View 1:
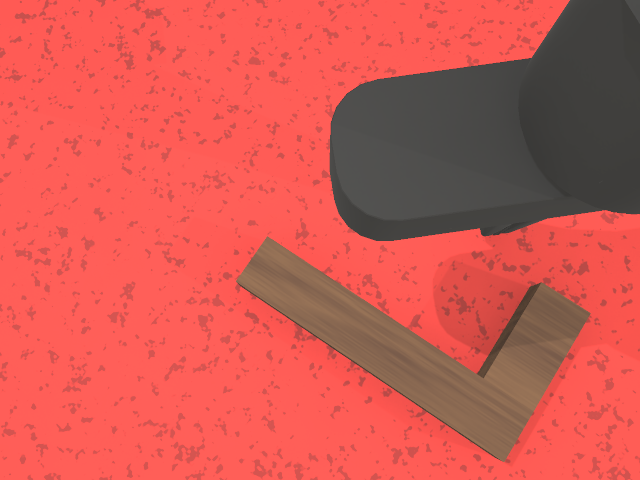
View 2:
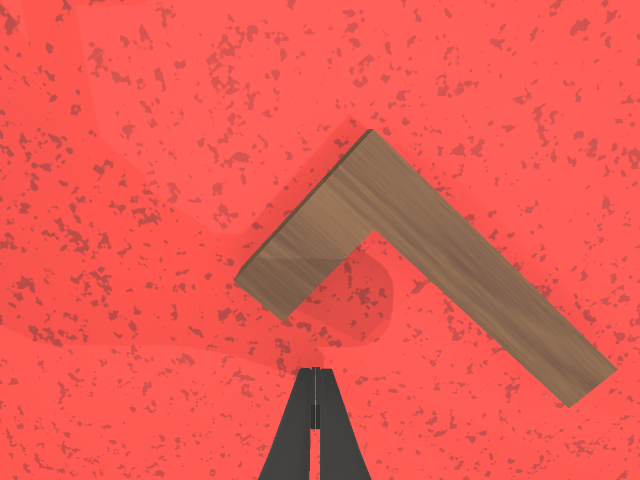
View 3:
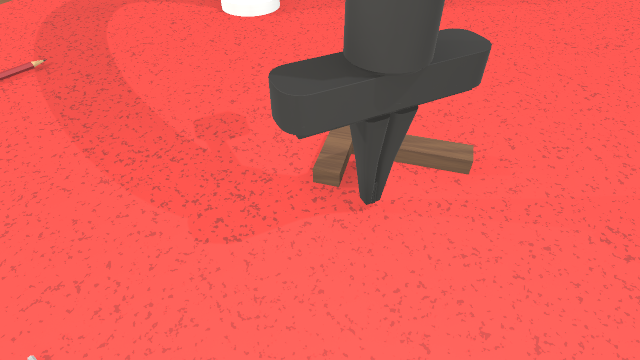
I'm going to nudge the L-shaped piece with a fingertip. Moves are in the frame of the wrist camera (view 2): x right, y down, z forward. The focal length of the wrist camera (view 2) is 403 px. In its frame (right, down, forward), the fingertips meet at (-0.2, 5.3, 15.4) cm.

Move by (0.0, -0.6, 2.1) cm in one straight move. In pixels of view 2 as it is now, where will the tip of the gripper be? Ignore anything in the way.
(315, 348)

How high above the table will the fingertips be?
-1.5 cm

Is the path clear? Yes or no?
No

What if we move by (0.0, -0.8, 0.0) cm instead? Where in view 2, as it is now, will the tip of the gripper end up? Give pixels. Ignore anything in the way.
(315, 357)
